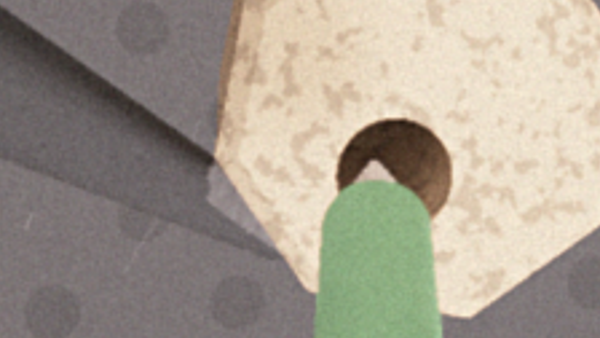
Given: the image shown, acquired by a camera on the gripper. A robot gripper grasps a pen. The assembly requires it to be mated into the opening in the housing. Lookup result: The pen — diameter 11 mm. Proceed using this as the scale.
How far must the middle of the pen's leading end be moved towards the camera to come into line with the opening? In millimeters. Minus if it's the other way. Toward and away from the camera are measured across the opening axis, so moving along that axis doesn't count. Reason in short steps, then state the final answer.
Leading end at [374, 165], opening at [394, 176]
Gap along the axis ≈ 9.4 mm
Pushed straight in, it lands at [367, 141]
Its miss has a component of 41.8 px nearer to the camera
Scale that way ≈ 8.66 px/mm
Offset = 41.8 / 8.66 = 4.8 mm
Answer: -4.8

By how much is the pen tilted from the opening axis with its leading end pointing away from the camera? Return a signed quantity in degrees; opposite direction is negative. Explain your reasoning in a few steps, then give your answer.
If it were straight, the pen would be seen about 17° from end-on
It's seen about 22° from end-on
Its tail end leans 22 - 17 = 5° further from the camera, so its leading end points nearer to the camera
Answer: -5

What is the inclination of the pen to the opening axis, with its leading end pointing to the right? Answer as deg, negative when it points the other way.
6
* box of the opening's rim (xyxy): [335, 117, 453, 235]
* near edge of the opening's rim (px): [377, 120]
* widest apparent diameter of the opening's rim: 119 px
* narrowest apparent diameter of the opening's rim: 116 px
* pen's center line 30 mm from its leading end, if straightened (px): [402, 260]
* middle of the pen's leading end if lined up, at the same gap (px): [402, 202]
